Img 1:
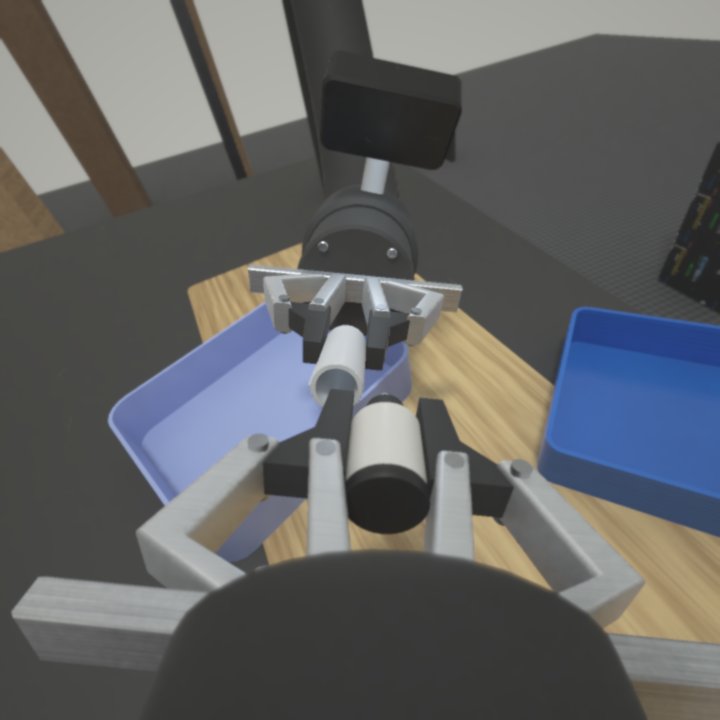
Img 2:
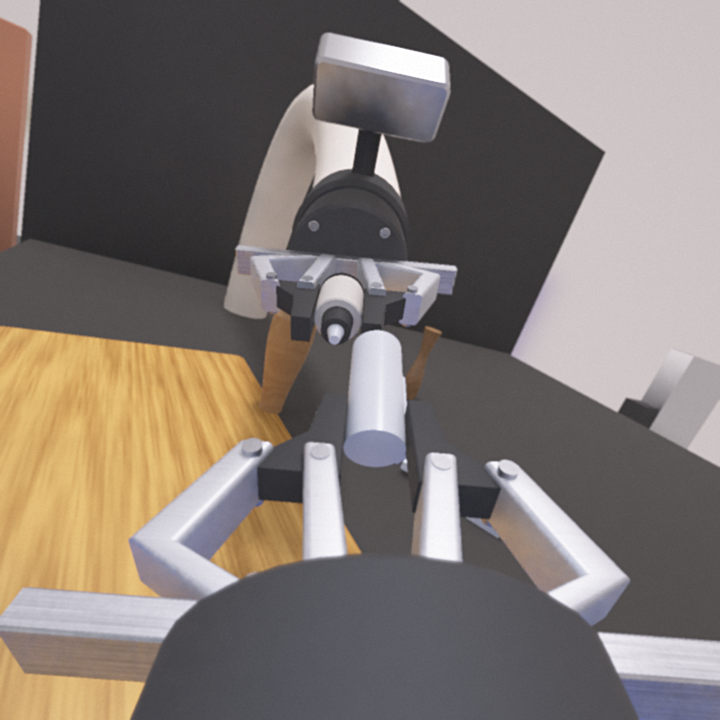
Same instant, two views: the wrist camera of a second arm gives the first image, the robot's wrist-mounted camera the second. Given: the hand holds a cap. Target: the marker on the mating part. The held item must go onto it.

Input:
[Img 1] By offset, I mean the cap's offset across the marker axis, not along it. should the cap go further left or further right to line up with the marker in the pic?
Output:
further right
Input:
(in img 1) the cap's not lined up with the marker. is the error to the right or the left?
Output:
to the left
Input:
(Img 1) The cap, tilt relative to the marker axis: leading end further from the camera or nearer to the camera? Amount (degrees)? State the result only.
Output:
Nearer, 8°
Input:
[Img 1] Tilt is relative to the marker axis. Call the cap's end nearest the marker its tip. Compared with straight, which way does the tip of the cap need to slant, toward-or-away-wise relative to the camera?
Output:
Away from the camera
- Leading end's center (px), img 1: [336, 388]
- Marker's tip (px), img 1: [384, 398]
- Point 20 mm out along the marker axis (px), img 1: [384, 365]
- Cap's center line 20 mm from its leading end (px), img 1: [341, 364]
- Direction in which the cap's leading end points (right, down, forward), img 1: [-0.04, 0.36, -0.93]
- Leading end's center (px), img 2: [376, 349]
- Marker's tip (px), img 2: [334, 339]
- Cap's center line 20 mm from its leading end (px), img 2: [375, 390]
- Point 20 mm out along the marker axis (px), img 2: [328, 372]
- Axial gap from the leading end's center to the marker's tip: 3.3 mm
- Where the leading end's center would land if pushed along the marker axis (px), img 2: [376, 344]
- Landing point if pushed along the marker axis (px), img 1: [335, 394]
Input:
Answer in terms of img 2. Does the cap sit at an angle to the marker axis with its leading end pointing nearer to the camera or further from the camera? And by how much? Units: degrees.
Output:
Nearer, 8°
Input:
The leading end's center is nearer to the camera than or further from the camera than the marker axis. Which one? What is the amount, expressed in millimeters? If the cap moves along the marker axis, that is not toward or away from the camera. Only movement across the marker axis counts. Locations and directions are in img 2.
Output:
Further, 0.4 mm
